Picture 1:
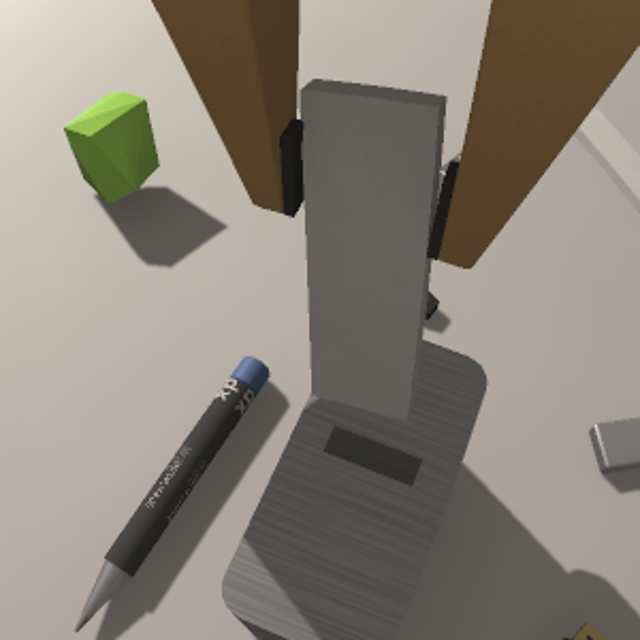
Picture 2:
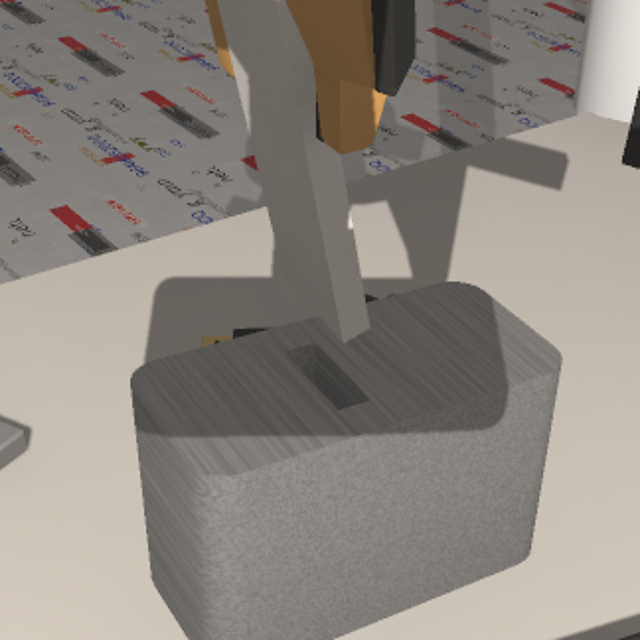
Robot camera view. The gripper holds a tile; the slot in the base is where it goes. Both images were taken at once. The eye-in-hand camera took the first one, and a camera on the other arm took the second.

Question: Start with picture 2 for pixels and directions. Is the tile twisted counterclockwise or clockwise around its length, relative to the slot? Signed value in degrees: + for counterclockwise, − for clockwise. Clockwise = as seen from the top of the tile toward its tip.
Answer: 2

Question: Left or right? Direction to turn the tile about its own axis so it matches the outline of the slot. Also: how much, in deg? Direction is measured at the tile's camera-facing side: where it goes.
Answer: Left, 2 deg

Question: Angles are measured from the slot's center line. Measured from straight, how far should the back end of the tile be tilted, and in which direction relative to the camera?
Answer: 14°, away from the camera

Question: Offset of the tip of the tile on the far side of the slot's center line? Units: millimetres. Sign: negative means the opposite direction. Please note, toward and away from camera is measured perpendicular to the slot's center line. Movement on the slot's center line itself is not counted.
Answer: -6.4
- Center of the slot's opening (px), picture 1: [373, 455]
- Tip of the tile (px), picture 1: [363, 399]
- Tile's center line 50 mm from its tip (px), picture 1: [370, 193]
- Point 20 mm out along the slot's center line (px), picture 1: [381, 421]
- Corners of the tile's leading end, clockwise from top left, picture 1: [321, 378], [414, 402], [407, 421], [311, 395]
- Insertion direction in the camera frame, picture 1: [0.03, 0.41, 0.91]
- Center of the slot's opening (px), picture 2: [326, 375]
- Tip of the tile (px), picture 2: [326, 303]
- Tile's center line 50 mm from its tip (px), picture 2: [278, 73]
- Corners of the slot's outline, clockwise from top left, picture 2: [283, 352], [315, 343], [371, 399], [338, 410]
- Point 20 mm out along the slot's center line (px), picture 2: [327, 288]
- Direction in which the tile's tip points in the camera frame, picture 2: [0.11, 0.60, 0.79]
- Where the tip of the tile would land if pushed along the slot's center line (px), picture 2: [324, 393]
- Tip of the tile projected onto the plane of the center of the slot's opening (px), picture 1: [357, 435]

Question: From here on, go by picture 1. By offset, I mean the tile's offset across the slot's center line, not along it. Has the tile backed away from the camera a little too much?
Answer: Yes

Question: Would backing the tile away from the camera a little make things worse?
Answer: Yes

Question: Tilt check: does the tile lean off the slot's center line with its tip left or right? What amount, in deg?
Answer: Right, 5 deg

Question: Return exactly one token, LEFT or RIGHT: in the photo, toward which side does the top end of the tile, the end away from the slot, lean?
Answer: LEFT
